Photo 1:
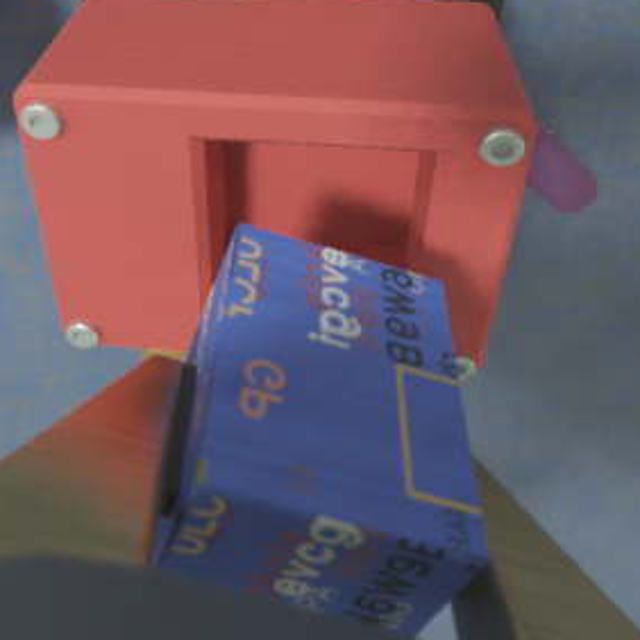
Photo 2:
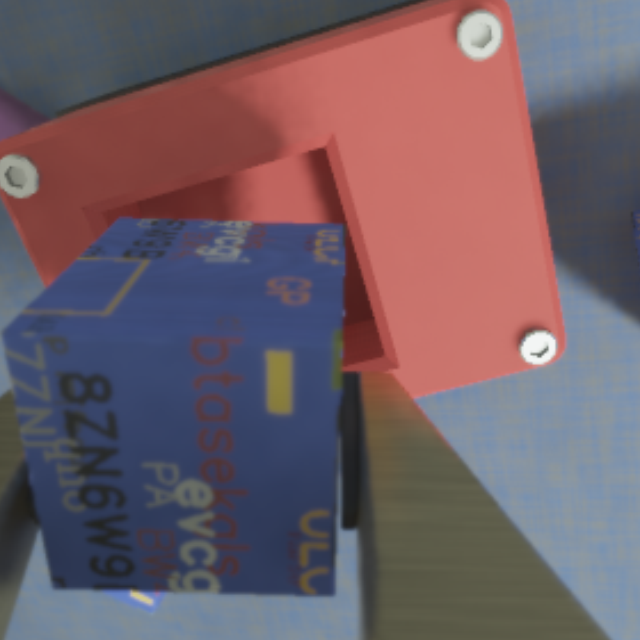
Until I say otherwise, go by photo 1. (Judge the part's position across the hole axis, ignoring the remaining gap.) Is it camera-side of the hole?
No.
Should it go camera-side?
Yes.
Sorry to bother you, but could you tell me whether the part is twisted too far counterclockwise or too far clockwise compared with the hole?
Clockwise
